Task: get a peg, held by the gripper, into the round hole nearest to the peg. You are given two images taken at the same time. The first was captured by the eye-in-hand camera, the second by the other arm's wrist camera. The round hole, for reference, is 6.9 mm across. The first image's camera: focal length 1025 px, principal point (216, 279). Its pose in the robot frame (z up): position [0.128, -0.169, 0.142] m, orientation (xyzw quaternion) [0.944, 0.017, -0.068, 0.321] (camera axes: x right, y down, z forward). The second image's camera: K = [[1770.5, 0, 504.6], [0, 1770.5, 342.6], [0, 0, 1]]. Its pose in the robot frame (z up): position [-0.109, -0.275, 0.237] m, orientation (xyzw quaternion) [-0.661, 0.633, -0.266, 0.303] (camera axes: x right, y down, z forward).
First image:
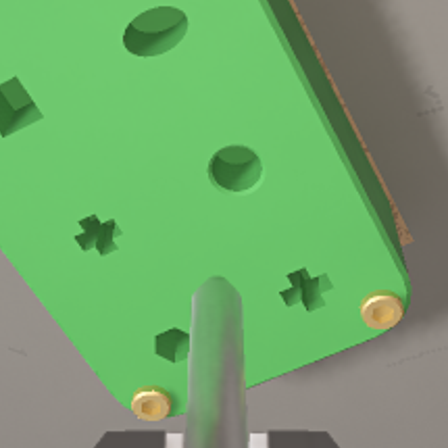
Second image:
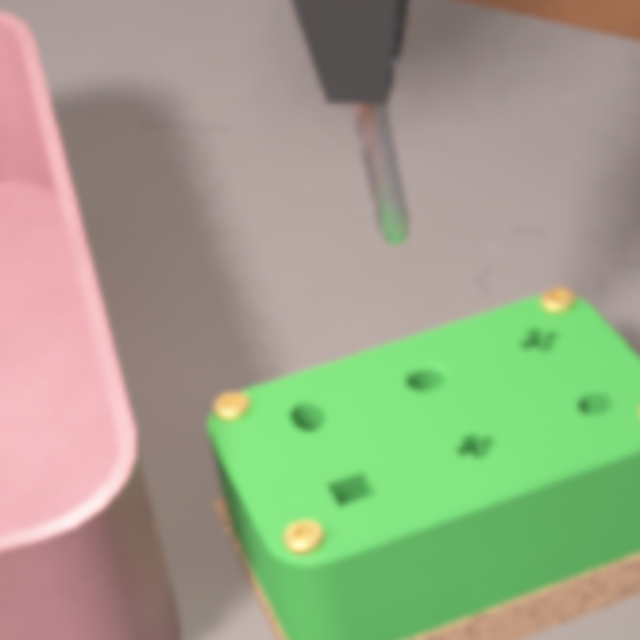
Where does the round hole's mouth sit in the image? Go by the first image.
(236, 170)
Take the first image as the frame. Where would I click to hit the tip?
(216, 287)
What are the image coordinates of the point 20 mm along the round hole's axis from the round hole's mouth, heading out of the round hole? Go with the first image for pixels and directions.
(236, 249)
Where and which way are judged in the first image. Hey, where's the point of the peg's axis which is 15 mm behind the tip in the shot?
(216, 366)
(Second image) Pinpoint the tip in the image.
(397, 240)
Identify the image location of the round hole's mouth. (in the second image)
(426, 377)
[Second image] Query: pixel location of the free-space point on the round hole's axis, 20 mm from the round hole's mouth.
(412, 282)
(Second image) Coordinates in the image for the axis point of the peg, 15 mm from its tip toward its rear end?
(380, 159)
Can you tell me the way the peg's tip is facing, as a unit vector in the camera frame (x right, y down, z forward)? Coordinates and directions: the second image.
[0.15, 0.82, 0.55]
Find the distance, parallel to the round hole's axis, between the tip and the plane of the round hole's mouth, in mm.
29.8 mm
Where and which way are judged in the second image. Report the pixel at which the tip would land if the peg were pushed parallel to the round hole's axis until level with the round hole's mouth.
(418, 385)
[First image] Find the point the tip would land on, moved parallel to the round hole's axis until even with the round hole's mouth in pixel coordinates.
(220, 163)
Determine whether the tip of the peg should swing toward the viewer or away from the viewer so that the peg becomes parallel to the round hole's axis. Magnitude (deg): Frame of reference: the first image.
3 deg toward
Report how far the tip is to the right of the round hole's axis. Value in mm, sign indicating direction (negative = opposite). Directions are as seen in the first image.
-2.3
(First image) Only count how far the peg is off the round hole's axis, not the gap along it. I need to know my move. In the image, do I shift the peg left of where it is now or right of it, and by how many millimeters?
Right of it, 2.3 mm
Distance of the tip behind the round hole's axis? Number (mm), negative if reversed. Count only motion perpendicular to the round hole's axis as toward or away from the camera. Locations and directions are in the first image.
-1.1
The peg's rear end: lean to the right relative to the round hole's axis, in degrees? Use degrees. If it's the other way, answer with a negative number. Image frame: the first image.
1
